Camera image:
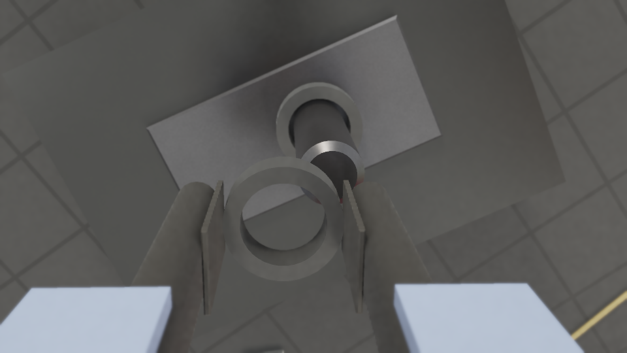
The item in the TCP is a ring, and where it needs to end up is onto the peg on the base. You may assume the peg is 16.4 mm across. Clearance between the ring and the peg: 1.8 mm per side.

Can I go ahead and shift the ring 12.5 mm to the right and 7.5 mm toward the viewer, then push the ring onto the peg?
Yes. It's already straight, so go ahead.
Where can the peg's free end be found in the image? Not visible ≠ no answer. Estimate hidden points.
(331, 175)
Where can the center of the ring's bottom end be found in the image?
(283, 211)
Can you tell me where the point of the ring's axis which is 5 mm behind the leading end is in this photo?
(283, 218)
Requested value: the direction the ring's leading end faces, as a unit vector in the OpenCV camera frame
[-0.05, -0.28, 0.96]
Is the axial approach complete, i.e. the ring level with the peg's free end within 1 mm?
Yes
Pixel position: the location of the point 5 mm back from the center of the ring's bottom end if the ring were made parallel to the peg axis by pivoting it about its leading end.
(283, 218)
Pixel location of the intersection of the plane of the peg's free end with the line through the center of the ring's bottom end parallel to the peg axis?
(283, 211)
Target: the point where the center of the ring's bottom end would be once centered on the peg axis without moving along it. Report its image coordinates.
(331, 176)
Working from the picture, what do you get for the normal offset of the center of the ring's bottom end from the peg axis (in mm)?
14.6 mm
